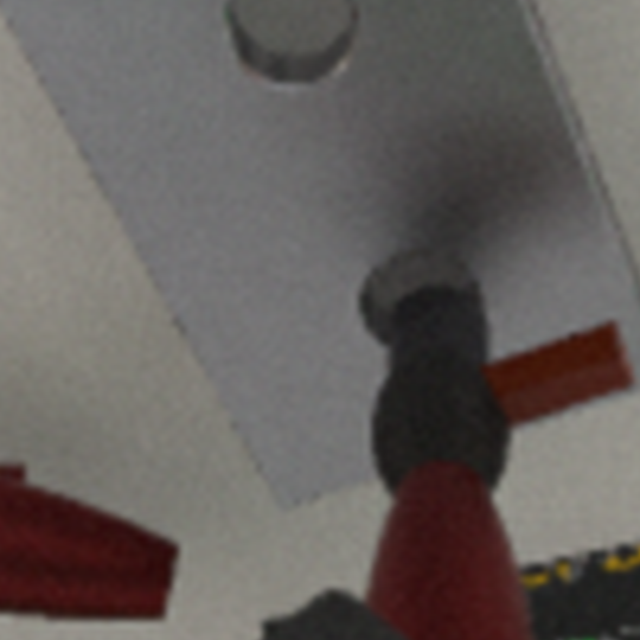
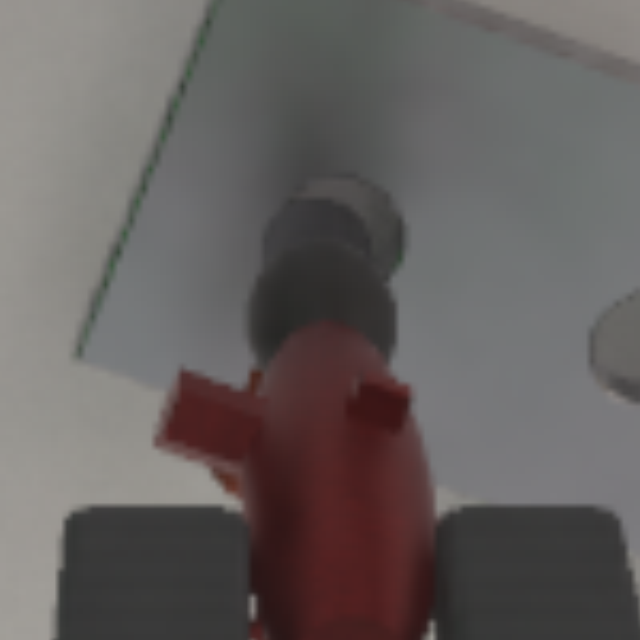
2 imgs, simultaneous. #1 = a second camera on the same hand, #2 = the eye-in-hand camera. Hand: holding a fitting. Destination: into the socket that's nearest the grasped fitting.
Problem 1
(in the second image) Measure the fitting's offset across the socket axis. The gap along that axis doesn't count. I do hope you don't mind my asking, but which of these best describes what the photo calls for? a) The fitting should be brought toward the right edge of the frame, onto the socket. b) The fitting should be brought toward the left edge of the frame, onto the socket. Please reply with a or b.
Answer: a
